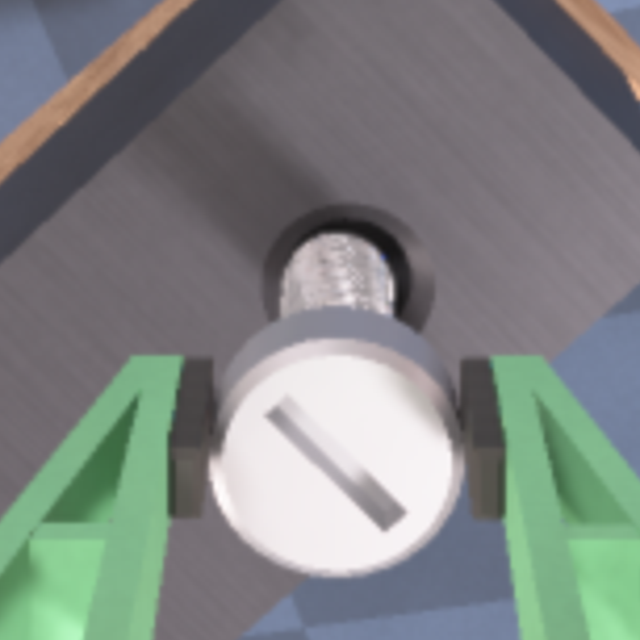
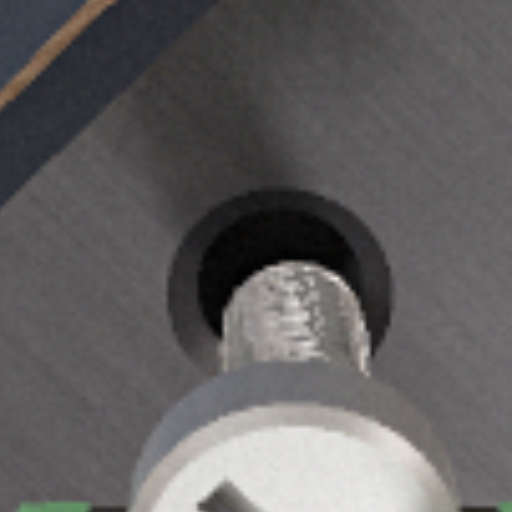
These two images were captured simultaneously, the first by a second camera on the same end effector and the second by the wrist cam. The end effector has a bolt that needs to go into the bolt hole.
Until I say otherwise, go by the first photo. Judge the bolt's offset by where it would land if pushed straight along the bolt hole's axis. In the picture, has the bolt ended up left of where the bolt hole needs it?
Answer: Yes

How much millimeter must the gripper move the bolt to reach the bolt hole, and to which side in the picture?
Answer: 1 mm to the right

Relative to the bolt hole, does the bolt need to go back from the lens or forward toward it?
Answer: Back from the lens, 1 mm.

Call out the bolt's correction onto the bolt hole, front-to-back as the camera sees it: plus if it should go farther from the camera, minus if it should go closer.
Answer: +1 mm

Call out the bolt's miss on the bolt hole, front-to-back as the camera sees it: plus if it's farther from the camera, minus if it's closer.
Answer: -1 mm
